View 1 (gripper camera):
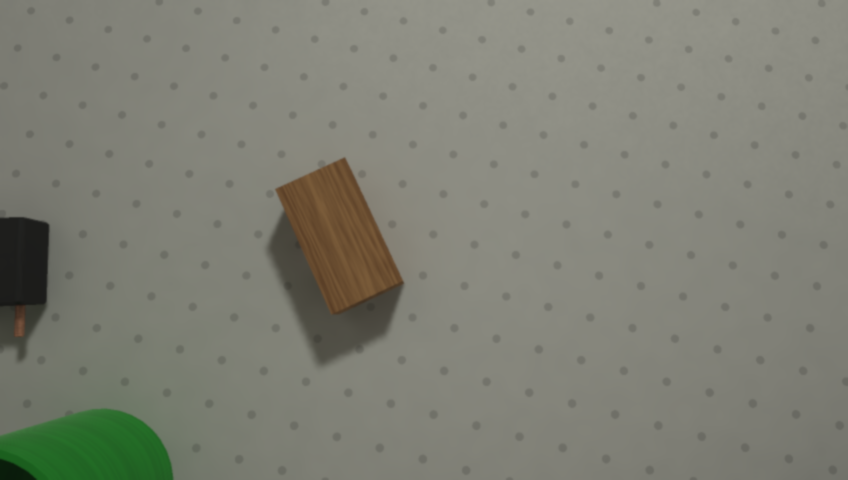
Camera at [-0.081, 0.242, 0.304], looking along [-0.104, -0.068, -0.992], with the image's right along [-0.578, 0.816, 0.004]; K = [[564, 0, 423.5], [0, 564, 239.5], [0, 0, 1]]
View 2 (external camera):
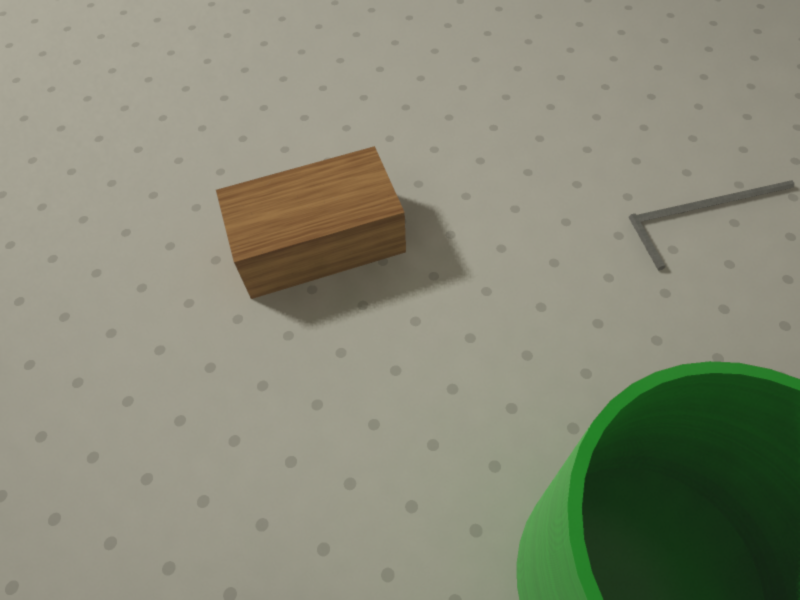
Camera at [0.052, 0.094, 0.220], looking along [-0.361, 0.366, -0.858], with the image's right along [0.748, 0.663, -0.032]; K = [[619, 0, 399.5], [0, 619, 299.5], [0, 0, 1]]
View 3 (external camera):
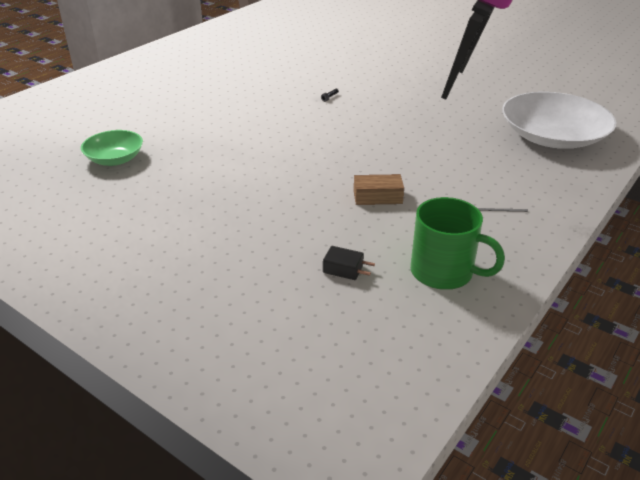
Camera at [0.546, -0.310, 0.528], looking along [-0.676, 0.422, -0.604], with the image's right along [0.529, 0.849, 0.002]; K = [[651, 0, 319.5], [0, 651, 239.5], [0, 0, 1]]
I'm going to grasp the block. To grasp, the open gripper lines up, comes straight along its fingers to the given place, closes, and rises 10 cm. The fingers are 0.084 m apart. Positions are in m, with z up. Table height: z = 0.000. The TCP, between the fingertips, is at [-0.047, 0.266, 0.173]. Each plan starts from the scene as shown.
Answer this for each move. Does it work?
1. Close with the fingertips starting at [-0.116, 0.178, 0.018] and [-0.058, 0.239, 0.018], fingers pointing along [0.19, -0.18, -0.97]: No.
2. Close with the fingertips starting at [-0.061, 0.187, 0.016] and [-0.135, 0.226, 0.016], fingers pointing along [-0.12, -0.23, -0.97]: Yes.
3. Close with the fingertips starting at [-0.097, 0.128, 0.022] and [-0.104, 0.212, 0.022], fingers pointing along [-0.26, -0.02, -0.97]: No.
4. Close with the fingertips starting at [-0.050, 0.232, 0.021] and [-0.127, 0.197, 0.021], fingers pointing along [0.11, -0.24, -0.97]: No.
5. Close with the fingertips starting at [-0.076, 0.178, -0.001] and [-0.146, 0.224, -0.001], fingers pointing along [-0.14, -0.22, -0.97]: No.
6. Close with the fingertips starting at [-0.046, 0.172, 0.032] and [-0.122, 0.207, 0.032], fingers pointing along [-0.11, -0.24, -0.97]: No.
